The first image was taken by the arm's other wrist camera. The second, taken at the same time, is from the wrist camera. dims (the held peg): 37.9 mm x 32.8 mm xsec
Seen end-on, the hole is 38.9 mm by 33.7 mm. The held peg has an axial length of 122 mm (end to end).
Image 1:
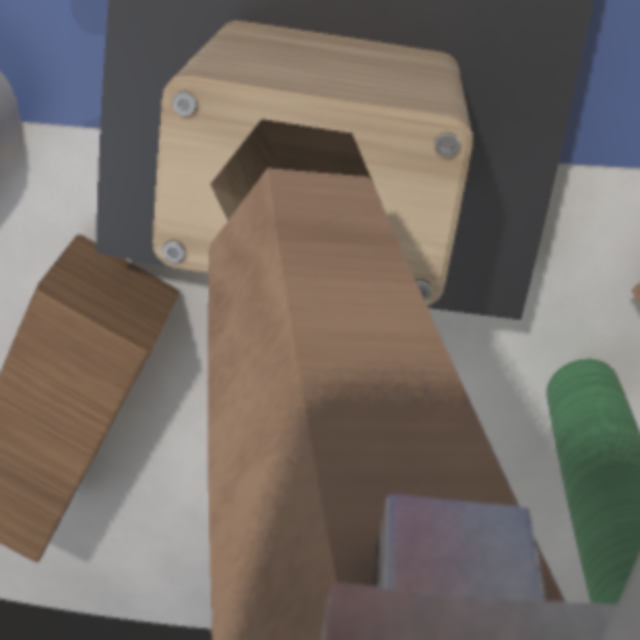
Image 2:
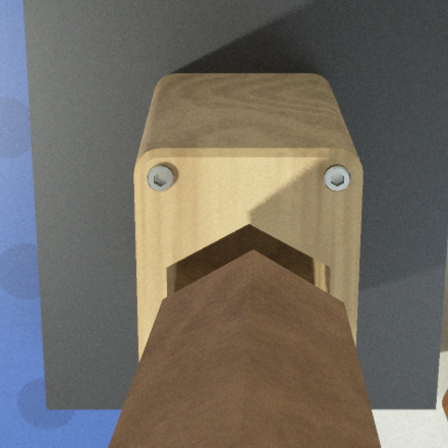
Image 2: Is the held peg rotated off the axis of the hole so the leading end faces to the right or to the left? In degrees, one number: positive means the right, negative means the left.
2
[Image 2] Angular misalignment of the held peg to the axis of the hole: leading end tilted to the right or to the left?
right
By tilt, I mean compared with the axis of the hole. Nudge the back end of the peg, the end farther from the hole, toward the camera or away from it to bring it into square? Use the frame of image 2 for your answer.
Away from it
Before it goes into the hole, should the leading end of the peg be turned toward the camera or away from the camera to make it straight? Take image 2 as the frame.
toward
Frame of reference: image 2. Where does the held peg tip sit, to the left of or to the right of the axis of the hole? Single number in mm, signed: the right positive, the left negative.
0
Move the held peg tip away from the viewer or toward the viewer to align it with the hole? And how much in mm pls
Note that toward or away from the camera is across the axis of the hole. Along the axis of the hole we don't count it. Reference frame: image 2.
5 mm away
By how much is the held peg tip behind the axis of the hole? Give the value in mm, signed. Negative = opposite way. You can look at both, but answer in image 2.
-5
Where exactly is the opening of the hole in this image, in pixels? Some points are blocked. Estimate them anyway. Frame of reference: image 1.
(297, 198)
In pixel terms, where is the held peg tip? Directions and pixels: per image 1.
(308, 253)
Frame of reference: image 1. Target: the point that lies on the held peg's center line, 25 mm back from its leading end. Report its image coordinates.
(322, 316)
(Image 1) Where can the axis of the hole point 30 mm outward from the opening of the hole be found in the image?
(278, 261)
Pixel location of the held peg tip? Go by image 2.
(252, 352)
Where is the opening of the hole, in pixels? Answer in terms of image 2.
(248, 310)
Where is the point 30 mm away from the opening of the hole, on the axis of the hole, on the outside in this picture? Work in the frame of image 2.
(252, 394)
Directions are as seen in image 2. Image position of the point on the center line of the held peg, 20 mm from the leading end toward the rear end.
(250, 396)
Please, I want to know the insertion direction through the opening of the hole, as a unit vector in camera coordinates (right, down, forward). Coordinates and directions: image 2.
[0.00, -0.27, 0.96]
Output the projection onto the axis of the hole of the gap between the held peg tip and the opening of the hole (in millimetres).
25
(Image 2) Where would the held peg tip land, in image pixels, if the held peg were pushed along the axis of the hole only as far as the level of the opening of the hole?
(249, 287)
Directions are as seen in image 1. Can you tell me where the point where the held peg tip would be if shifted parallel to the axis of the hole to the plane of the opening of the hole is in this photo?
(320, 203)
